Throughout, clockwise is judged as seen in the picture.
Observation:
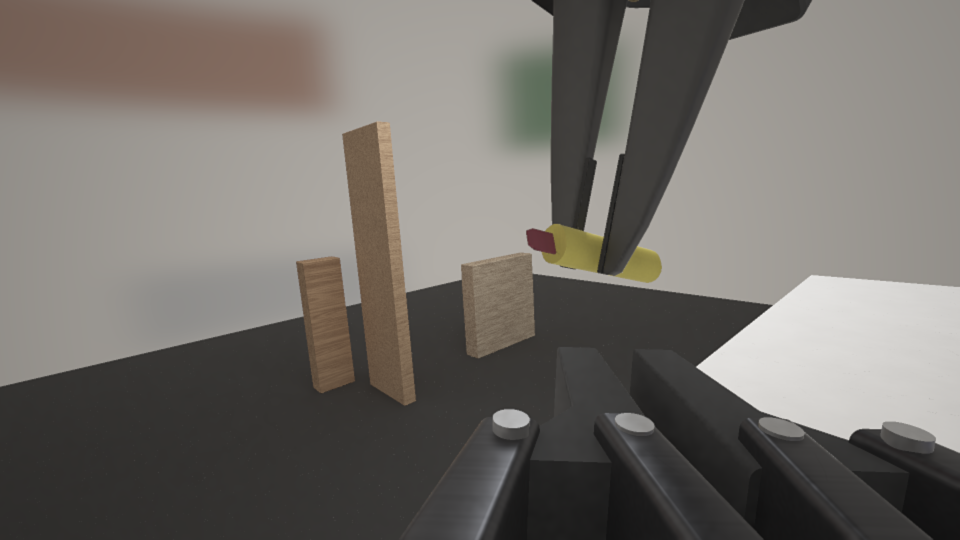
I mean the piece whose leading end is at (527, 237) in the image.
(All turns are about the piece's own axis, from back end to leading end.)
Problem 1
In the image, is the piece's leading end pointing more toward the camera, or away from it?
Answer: toward

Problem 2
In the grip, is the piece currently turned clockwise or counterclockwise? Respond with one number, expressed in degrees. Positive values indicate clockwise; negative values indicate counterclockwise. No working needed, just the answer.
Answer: -28
